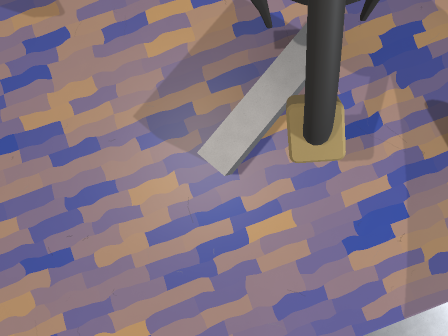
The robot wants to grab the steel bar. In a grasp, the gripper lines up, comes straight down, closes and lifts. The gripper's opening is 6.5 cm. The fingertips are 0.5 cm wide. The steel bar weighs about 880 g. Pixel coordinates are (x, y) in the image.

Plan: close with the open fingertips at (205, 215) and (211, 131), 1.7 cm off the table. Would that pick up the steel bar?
No.
